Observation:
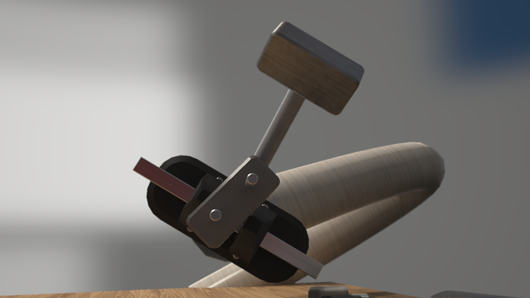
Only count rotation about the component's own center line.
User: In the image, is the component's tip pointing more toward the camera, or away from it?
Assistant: Toward
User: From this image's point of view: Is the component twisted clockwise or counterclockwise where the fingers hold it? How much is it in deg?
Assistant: Clockwise, 15°
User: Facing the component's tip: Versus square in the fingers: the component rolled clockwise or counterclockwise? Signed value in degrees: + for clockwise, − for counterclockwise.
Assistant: +15
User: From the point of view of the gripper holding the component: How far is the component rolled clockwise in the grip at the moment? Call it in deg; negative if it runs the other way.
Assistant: -15
